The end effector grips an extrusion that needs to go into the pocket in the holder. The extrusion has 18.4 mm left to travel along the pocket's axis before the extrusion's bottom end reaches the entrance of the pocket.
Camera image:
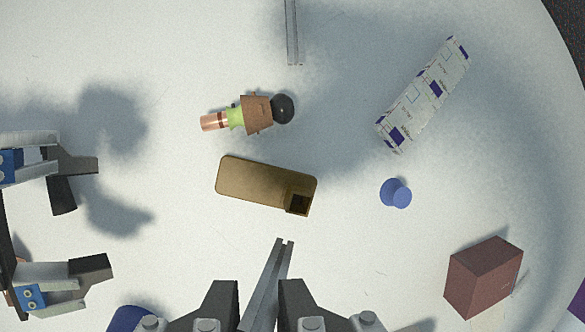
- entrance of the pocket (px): [299, 204]
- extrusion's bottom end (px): [283, 247]
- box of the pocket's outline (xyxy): [288, 193, 310, 214]
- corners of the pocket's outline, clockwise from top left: [293, 193], [310, 197], [305, 214], [288, 210]
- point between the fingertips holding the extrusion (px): [258, 305]
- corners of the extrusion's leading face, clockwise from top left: [277, 237], [294, 241], [289, 257], [272, 252]
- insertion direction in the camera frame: [0.03, -0.23, 0.97]
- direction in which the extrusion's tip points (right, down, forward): [0.22, -0.14, 0.97]
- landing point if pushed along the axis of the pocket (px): [281, 234]

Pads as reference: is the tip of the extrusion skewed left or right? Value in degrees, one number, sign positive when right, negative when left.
12

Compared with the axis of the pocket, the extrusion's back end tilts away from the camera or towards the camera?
towards

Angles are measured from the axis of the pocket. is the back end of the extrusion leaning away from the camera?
no

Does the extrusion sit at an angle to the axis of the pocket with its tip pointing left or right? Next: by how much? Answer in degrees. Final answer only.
right, 9°

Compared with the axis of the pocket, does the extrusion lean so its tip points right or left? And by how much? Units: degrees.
right, 9°

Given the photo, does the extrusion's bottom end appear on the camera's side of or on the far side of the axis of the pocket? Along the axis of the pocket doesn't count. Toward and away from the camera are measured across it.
far side

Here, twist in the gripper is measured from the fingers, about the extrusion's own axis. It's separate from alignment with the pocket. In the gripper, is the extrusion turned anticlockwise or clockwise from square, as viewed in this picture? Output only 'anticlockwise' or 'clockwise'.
clockwise

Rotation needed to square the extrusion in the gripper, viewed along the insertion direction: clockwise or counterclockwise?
Counterclockwise
